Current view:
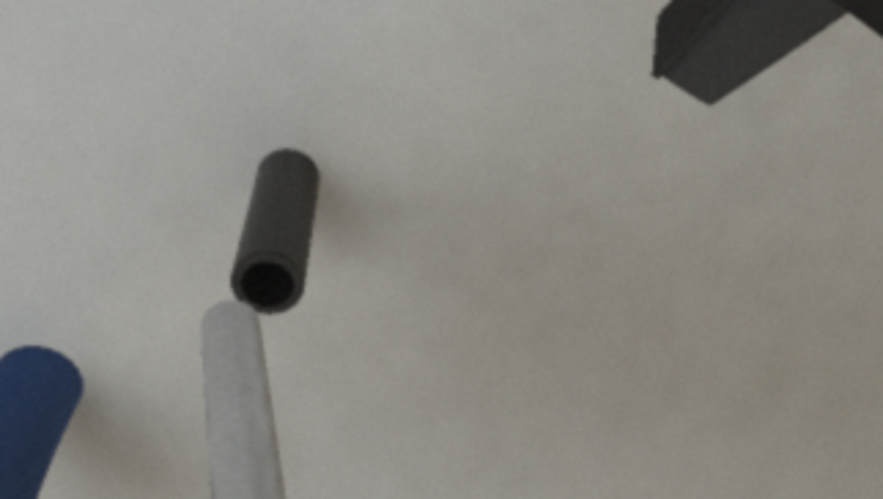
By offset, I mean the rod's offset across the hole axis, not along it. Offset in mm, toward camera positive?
14.7 mm
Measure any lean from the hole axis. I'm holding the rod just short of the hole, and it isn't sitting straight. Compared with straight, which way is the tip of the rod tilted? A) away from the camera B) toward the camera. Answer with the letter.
A
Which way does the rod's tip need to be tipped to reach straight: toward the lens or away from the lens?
Toward the lens, by 4°.
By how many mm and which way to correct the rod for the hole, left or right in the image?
3.3 mm right
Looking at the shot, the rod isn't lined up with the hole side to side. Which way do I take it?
Right
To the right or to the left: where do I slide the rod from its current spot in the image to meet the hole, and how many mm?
To the right, 3.3 mm
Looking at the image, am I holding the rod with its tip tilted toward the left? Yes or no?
Yes
